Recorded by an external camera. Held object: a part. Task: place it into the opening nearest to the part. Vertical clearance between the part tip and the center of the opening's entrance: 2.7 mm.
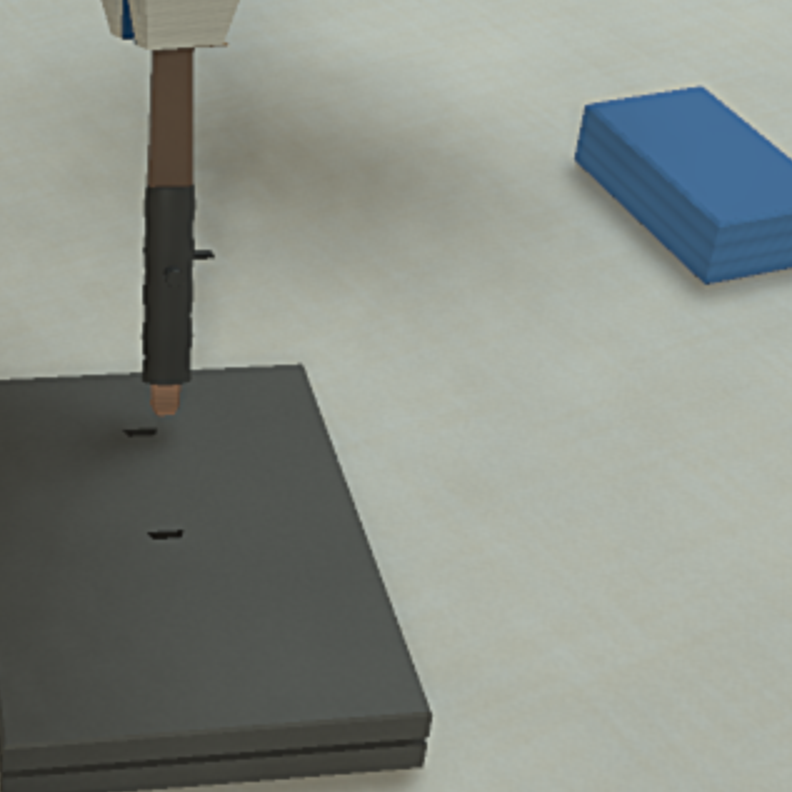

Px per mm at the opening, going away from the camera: 4.7
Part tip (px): [165, 414]
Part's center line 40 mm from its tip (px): [171, 125]
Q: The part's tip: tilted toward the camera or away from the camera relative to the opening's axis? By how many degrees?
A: Toward, 17°
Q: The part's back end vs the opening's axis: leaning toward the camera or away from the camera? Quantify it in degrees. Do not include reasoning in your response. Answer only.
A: Away, 17°
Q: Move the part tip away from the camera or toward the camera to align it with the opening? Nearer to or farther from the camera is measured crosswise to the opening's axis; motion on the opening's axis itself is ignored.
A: Toward
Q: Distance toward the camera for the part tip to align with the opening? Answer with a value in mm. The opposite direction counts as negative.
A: 0.9
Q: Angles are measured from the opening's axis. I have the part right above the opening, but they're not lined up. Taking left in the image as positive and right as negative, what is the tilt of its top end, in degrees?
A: 3°
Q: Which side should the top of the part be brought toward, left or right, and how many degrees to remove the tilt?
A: Right, 3°
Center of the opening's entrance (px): [141, 432]
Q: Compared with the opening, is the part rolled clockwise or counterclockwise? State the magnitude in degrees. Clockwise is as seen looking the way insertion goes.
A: Can't tell exactly from this view: probably between 14° clockwise and 17° counterclockwise. A closer look or another angle would help.
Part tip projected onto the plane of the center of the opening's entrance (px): [164, 430]
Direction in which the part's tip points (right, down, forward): [-0.01, 0.97, 0.26]
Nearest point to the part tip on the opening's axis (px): [142, 416]
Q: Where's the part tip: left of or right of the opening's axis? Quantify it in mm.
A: Right, 3.2 mm
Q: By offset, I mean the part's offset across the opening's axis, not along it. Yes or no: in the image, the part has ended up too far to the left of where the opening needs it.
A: No
